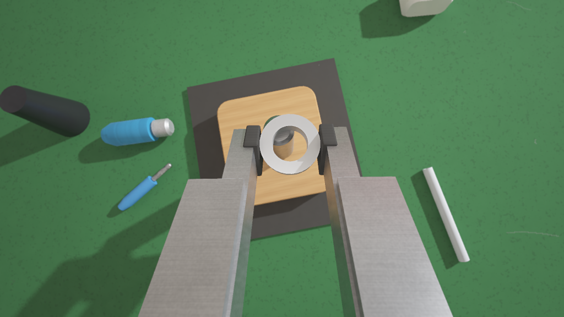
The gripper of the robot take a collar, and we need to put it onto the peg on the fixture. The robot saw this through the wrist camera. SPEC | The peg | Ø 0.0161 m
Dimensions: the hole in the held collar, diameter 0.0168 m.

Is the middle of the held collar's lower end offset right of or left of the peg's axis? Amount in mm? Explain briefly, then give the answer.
Lower end at (289, 146), peg at (278, 129)
Gap along the axis ≈ 0.2 mm
Pushed straight on, it lands at (289, 146)
Its miss has a component of 11.4 px right
Scale that way ≈ 2.0 px/mm
Offset = 11.4 / 2.0 = 5.7 mm
So: Right, 5.7 mm
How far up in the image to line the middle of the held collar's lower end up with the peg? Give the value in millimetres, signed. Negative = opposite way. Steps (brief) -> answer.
Lower end at (289, 146), peg at (278, 129)
Gap along the axis ≈ 0.2 mm
Pushed straight on, it lands at (289, 146)
Its miss has a component of 17.6 px down in the image
Scale that way ≈ 1.96 px/mm
Offset = 17.6 / 1.96 = 9.0 mm
So: +9.0
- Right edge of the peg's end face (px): (290, 129)
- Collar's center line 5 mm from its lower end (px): (289, 144)
